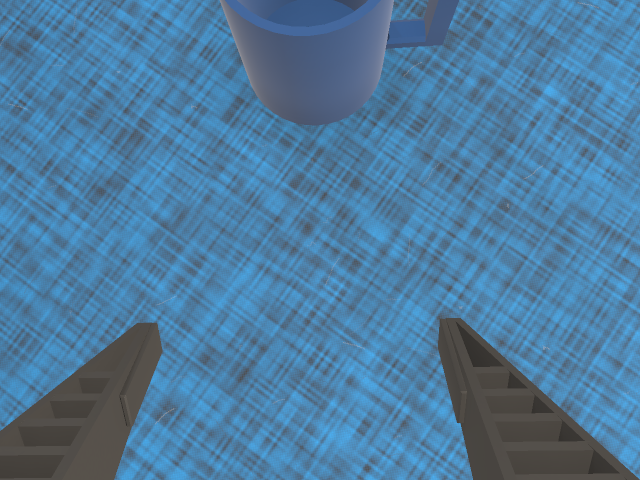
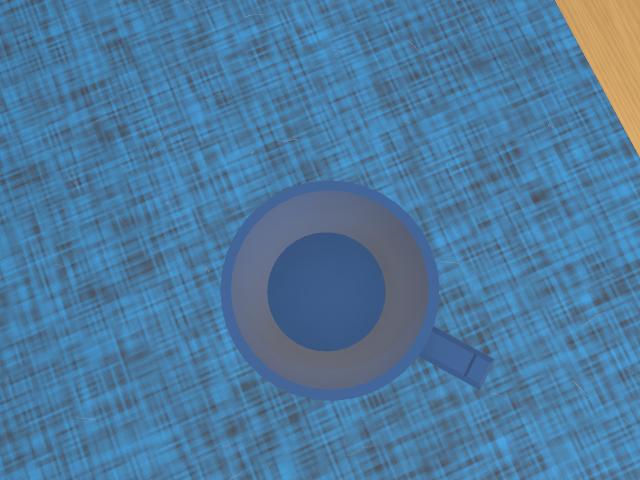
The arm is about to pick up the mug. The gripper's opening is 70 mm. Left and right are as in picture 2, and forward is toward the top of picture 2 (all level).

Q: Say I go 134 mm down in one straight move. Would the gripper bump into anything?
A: No.
